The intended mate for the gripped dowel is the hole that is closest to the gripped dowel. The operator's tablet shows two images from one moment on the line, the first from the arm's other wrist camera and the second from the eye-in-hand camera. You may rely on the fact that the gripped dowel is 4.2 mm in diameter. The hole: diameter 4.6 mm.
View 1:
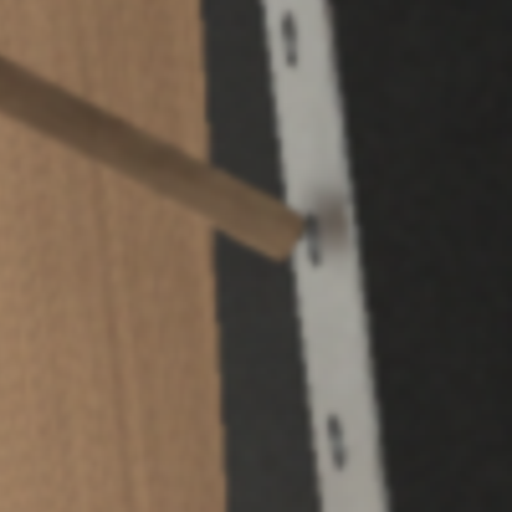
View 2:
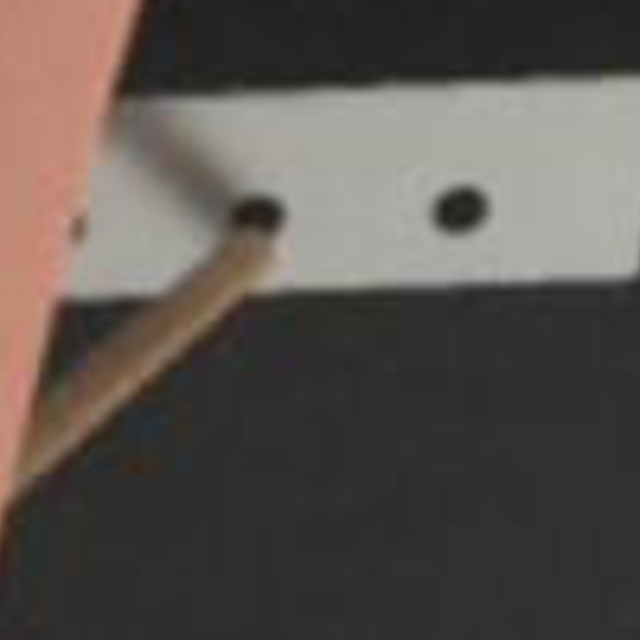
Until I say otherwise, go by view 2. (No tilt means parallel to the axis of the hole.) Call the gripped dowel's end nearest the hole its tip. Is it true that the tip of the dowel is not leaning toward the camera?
Yes
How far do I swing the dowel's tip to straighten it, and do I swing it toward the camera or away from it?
14°, toward the camera
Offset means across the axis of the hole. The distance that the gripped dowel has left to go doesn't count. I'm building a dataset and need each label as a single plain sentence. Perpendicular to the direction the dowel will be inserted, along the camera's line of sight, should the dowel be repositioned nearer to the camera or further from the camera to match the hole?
It should be repositioned nearer to the camera.
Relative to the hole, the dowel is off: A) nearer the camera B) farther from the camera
B
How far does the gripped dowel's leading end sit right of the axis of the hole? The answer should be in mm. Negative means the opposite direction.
-0.6
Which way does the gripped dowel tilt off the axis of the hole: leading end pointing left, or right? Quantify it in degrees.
right, 30°
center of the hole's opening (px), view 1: (313, 239)
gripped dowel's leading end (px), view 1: (293, 238)
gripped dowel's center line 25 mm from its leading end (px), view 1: (24, 97)
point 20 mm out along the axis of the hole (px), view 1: (66, 268)
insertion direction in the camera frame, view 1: [0.98, -0.10, 0.16]
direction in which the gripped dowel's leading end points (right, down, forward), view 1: [0.86, 0.46, 0.23]
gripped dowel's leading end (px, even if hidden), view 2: (254, 248)
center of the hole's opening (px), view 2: (257, 218)
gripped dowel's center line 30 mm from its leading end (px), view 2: (65, 411)
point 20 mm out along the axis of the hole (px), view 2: (279, 370)
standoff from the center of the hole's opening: 1.1 mm
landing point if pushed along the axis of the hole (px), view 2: (253, 241)
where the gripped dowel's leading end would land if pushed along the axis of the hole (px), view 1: (306, 236)
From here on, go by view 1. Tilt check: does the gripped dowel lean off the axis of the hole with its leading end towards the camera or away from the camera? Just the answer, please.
away
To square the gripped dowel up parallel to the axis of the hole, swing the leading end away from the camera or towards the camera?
towards
